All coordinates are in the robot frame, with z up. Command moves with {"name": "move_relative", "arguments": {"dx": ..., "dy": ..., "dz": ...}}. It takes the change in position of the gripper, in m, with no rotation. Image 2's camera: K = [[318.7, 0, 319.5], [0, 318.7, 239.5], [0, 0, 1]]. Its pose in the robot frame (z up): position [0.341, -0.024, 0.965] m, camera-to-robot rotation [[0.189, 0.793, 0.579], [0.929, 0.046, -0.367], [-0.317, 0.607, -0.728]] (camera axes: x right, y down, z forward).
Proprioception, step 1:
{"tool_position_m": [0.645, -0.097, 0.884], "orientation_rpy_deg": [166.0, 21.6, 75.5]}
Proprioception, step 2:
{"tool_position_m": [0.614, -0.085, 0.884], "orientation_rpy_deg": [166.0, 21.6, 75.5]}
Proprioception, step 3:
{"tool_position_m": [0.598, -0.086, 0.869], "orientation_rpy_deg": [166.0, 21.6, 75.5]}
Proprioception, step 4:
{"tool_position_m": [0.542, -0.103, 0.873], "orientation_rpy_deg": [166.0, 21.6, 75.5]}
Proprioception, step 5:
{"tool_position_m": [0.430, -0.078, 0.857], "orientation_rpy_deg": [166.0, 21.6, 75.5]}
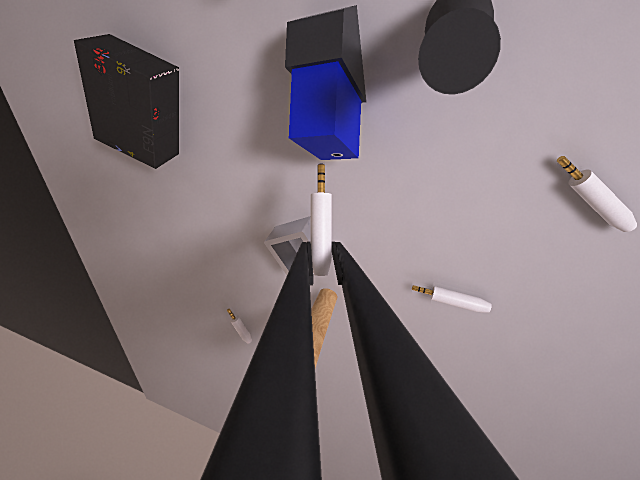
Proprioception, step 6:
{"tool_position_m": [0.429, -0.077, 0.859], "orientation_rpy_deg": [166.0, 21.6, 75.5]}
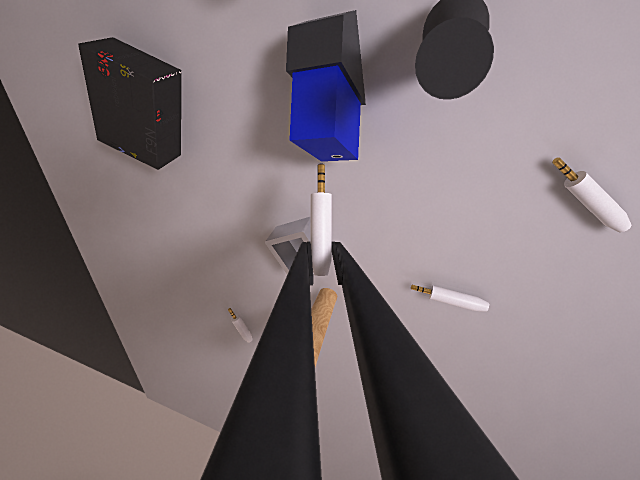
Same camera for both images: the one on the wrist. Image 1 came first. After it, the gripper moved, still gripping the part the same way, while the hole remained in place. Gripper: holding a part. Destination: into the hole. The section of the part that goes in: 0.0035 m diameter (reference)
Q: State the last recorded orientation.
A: [166.0, 21.6, 75.5]
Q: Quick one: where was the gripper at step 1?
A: [0.645, -0.097, 0.884]
